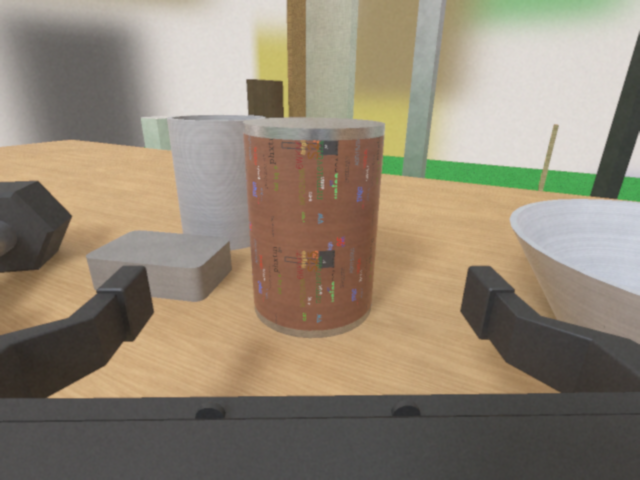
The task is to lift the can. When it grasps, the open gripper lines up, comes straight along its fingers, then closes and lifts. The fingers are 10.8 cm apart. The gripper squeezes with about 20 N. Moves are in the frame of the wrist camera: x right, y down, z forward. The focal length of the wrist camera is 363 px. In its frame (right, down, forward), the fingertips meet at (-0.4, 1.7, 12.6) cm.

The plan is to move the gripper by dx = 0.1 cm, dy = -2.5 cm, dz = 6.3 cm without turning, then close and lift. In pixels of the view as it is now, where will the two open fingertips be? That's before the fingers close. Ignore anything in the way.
(209, 224) and (416, 225)

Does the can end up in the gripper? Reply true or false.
false
